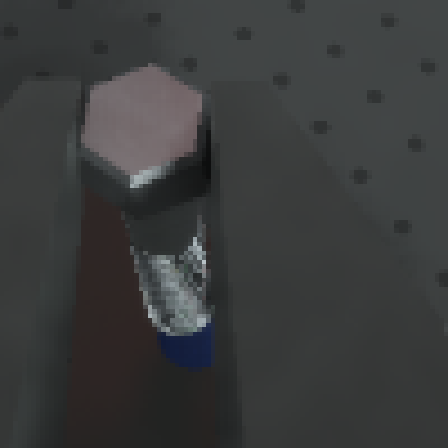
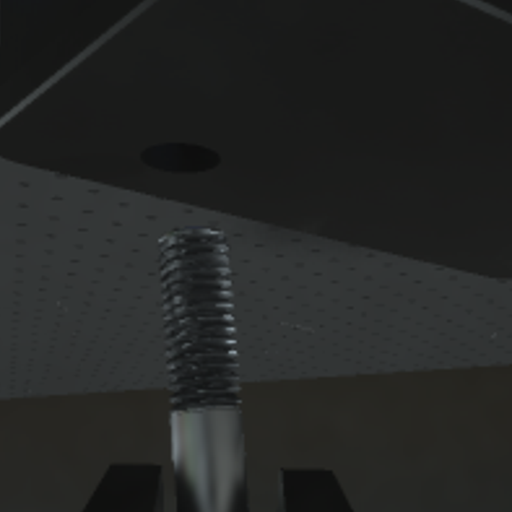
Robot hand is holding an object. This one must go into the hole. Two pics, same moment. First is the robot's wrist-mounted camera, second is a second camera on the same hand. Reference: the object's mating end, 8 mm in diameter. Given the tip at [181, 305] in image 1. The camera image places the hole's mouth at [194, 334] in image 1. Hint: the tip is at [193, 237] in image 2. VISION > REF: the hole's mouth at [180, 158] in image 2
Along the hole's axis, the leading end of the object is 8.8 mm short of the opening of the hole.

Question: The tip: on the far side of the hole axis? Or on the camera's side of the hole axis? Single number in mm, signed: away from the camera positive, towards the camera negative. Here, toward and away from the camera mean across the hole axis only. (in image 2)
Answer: -1
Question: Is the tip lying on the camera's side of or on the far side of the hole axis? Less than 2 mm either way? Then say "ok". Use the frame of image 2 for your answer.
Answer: ok
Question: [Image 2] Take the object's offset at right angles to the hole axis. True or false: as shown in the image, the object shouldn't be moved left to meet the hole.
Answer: False
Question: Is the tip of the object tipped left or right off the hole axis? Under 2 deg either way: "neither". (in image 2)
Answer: left
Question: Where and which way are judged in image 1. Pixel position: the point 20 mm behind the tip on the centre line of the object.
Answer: [162, 218]
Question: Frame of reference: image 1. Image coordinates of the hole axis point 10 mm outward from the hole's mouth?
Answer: [196, 295]
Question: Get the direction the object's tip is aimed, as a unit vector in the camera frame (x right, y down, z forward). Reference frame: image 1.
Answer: [0.12, 0.55, 0.83]
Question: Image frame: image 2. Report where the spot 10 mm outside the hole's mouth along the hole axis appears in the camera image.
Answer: [177, 249]
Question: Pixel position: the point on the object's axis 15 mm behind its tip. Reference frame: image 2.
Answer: [203, 374]
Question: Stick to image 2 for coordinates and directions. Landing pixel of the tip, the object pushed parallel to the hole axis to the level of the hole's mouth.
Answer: [195, 157]
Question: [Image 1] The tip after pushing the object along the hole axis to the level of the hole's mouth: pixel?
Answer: [180, 338]
